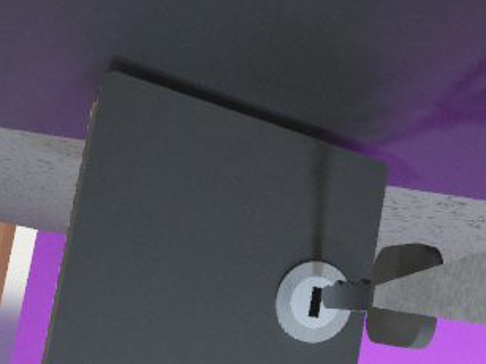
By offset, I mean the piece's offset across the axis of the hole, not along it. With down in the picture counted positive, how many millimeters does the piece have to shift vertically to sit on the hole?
3 mm
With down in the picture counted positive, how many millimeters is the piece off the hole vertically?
-3 mm
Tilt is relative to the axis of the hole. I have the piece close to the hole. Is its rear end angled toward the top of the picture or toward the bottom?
Top
